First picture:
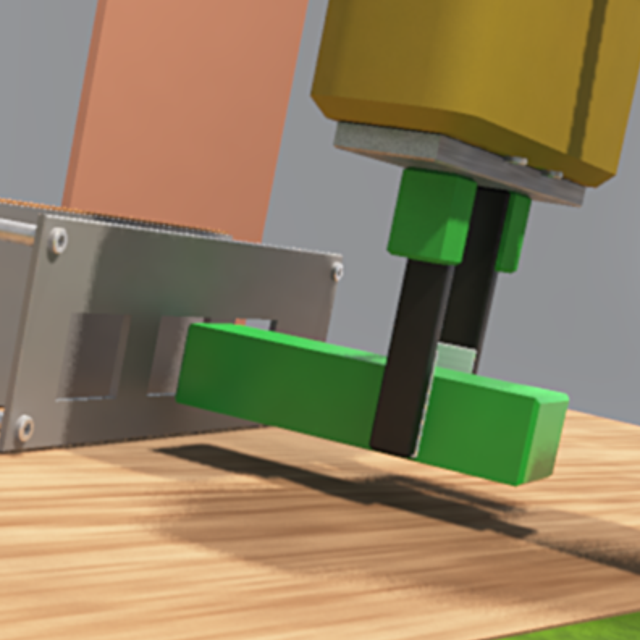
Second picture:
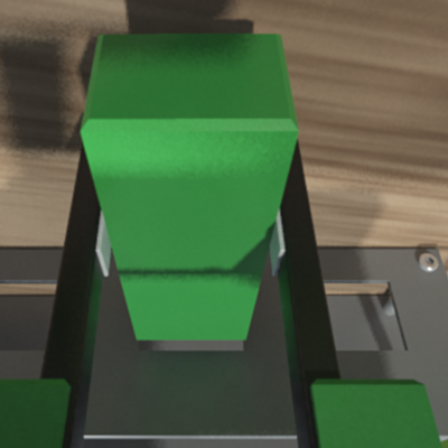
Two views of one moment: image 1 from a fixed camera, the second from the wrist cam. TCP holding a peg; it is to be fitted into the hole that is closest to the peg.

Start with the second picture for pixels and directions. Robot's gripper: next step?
It's lined up and straight, so guide it straight in.
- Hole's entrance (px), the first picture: x=179, y=355
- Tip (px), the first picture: x=204, y=361
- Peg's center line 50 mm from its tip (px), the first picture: x=382, y=402
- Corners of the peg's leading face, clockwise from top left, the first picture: x=188, y=326, x=231, y=327, x=219, y=394, x=174, y=396
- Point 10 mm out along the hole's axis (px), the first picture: x=212, y=363
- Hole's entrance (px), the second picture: x=191, y=314
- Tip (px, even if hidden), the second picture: x=191, y=304
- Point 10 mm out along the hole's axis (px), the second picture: x=191, y=301
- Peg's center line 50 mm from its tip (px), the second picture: x=190, y=215
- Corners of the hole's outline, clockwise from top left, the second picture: x=142, y=280, x=239, y=280, x=244, y=350, x=138, y=350
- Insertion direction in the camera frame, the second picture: [0.00, 0.62, 0.78]
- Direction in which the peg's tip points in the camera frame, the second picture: [0.00, 0.62, 0.78]
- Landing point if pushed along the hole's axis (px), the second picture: x=191, y=314
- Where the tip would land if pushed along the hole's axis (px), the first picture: x=179, y=355

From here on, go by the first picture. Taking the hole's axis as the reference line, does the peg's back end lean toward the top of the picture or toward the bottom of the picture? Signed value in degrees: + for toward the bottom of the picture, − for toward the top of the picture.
0.0
